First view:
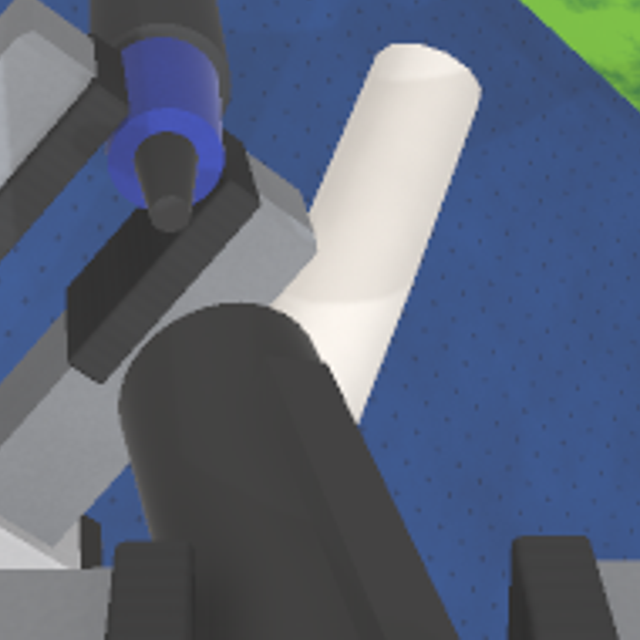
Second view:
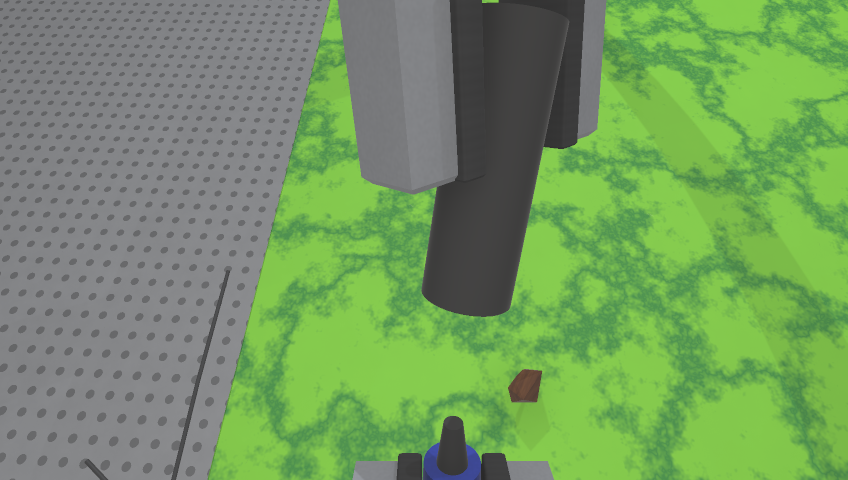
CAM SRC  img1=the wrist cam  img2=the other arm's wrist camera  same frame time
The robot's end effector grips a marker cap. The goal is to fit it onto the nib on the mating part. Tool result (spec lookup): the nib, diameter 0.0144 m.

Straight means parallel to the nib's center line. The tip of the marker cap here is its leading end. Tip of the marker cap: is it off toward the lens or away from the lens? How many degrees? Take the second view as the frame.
Toward the lens, 5.9°
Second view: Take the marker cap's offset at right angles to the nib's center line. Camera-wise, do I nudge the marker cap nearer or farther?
nearer
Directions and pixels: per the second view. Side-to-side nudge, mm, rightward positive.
-1.7 mm
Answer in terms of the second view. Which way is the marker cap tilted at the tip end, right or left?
Left
